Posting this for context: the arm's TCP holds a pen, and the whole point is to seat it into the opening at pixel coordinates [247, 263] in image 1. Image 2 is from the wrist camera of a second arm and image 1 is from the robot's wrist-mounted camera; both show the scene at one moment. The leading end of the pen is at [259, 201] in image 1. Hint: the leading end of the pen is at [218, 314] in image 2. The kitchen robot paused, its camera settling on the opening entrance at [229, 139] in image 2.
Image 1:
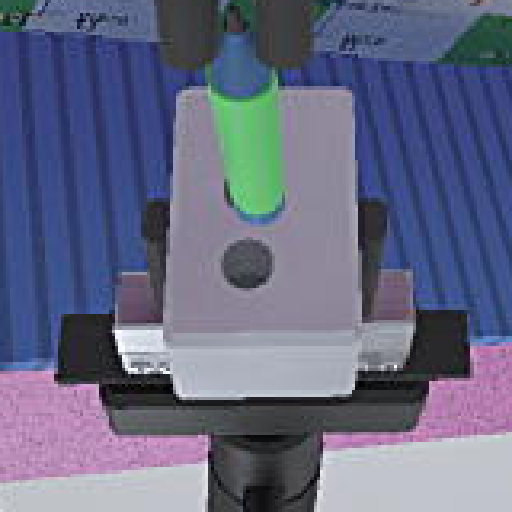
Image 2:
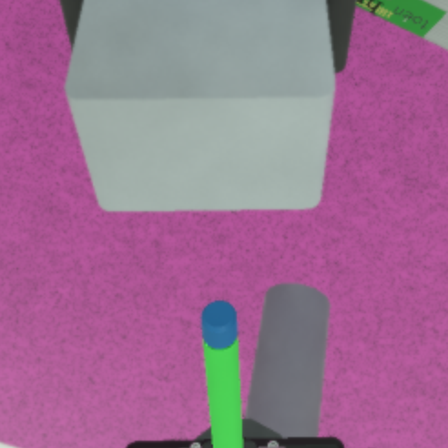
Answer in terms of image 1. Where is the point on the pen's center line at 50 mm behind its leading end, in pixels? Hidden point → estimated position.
[247, 117]
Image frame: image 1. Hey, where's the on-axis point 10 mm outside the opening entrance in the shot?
[246, 245]
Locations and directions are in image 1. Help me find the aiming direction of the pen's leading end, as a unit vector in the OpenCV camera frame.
[-0.03, 0.42, 0.91]
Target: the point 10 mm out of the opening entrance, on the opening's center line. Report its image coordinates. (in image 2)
[230, 165]
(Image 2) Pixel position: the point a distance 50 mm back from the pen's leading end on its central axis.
[225, 412]
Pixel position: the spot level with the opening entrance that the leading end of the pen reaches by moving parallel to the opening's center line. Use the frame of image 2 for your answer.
[208, 194]
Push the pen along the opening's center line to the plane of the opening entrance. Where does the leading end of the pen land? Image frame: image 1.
[264, 320]
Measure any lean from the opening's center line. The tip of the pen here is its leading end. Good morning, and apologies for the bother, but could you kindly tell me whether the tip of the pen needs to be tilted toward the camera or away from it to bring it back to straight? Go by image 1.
Toward
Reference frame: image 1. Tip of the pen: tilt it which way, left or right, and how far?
2° to the left
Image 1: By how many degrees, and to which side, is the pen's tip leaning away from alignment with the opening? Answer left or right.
2 degrees, right
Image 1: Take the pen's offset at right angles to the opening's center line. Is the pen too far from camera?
No
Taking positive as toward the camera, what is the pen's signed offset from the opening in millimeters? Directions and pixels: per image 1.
+14 mm
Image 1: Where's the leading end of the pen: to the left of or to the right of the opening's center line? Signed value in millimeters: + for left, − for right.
-3
